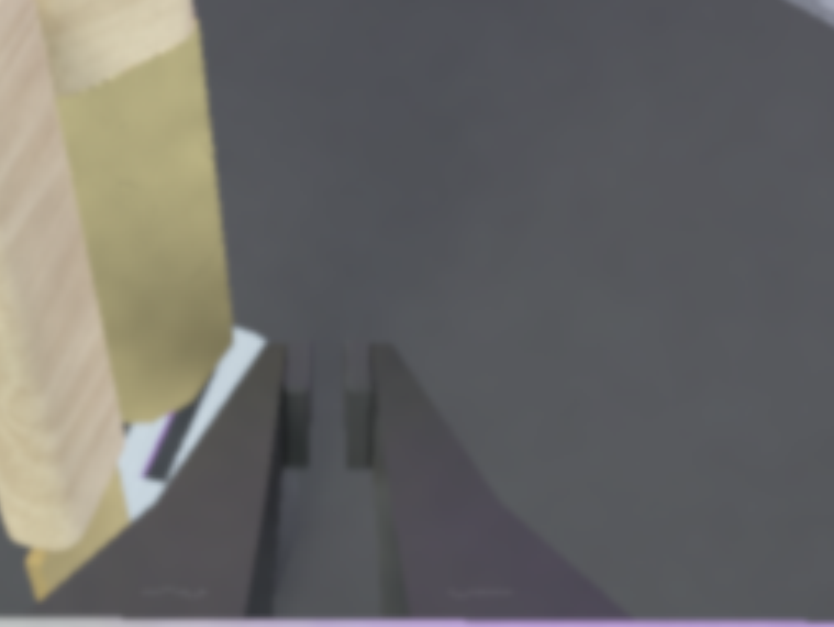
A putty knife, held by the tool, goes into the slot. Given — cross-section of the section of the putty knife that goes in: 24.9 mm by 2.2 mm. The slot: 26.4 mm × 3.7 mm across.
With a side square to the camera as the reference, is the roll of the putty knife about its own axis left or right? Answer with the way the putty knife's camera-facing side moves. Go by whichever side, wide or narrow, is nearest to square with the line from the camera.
Right
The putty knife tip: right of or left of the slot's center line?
Left
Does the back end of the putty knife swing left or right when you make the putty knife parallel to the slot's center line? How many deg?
0°
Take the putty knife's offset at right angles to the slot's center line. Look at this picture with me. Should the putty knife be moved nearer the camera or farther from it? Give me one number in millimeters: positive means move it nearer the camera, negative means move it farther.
-7.6 mm
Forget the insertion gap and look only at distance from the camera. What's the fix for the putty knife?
Move it away from the camera.
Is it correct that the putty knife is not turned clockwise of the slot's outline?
No
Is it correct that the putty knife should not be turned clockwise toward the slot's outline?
Yes
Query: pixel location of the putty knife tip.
(169, 410)
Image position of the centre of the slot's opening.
(182, 416)
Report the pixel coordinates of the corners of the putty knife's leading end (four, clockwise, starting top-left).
(147, 420), (187, 396), (191, 401), (151, 424)
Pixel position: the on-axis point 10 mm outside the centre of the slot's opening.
(176, 377)
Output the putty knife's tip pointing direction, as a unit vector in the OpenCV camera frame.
[0.04, 0.65, 0.76]
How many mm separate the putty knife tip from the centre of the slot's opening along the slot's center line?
11.2 mm
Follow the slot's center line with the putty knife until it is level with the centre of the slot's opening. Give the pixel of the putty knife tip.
(176, 454)
